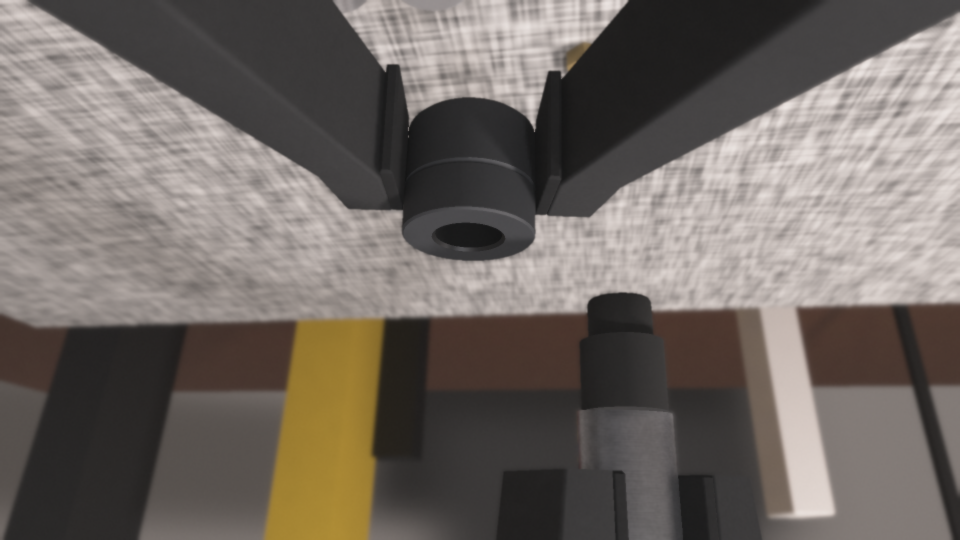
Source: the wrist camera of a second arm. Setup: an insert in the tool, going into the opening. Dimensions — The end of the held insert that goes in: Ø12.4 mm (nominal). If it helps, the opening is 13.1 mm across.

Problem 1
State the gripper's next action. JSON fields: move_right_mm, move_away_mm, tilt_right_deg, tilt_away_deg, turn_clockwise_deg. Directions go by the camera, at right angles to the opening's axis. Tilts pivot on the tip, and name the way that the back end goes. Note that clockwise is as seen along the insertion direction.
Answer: {"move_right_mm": -29.1, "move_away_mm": -8.1, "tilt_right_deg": 0, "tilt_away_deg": 0, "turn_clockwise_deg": 0}
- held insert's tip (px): (618, 301)
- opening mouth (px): (468, 237)
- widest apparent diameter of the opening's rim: 67 px
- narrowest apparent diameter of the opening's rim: 26 px
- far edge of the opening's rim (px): (472, 250)
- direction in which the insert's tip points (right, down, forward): [0.03, -0.94, 0.34]
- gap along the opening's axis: 10.7 mm
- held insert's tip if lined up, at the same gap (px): (466, 289)
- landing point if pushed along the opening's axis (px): (615, 251)
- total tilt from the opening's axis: 0°
